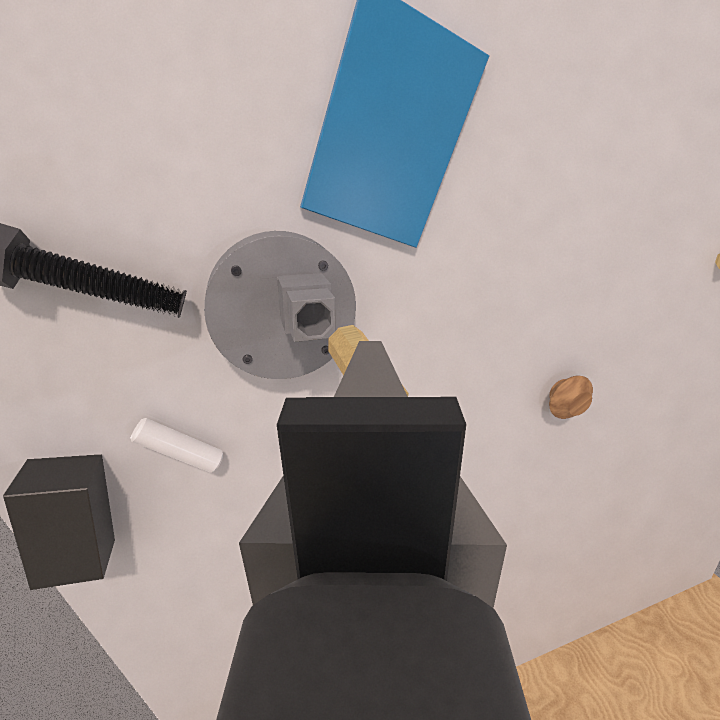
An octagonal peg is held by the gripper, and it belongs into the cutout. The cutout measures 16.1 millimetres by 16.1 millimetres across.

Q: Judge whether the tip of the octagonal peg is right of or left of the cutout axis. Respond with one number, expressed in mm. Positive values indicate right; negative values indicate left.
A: +8.4
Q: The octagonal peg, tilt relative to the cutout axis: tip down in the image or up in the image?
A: Up
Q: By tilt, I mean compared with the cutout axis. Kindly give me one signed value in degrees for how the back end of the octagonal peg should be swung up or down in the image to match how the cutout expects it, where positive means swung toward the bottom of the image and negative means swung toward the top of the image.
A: -13°
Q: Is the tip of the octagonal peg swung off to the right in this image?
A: No.
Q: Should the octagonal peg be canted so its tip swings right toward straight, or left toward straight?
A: Right
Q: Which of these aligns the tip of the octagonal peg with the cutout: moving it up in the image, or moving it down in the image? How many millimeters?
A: Up, 1.5 mm
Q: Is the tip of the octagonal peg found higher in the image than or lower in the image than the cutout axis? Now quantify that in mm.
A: Lower, 1.5 mm
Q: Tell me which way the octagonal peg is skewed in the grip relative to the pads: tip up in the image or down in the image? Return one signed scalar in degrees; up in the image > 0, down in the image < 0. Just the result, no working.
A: +13
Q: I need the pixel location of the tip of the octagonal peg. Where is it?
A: (345, 341)
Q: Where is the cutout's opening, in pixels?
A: (314, 320)
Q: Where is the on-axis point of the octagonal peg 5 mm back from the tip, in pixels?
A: (349, 347)
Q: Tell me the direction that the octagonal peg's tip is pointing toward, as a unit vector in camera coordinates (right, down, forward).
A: [-0.41, -0.59, 0.70]
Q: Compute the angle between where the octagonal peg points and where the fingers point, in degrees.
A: 28 deg
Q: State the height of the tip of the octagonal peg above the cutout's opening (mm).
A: 24.3 mm
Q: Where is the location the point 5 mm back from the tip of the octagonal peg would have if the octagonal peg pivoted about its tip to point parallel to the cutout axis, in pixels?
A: (348, 345)
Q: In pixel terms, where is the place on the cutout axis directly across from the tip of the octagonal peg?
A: (325, 340)
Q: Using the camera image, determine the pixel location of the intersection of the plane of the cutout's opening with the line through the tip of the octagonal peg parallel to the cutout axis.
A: (332, 321)
